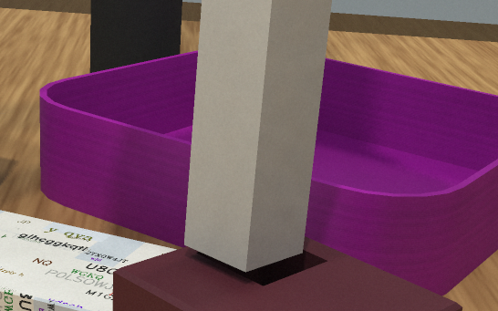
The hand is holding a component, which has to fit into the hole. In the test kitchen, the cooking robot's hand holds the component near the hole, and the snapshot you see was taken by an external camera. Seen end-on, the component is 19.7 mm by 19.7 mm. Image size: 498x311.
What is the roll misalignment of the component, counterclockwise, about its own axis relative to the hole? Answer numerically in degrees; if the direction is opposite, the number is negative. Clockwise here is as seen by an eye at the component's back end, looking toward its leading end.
2
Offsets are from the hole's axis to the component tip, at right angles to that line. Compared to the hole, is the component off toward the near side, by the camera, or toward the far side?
Toward the near side, 3.2 mm.
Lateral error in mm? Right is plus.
-4.5 mm
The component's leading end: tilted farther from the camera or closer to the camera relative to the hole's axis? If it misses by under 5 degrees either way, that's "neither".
neither
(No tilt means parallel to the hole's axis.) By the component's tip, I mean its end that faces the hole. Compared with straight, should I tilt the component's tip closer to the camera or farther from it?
Farther from the camera.
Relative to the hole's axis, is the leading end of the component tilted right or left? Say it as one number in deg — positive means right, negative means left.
-1
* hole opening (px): (262, 256)
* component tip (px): (243, 248)
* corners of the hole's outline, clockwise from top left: (195, 252), (261, 231), (328, 260), (263, 286)
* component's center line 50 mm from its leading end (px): (264, 35)
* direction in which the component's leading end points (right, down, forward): [-0.11, 0.94, 0.32]
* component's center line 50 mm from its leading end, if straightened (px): (259, 36)
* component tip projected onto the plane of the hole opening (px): (242, 260)
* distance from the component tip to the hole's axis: 5.5 mm
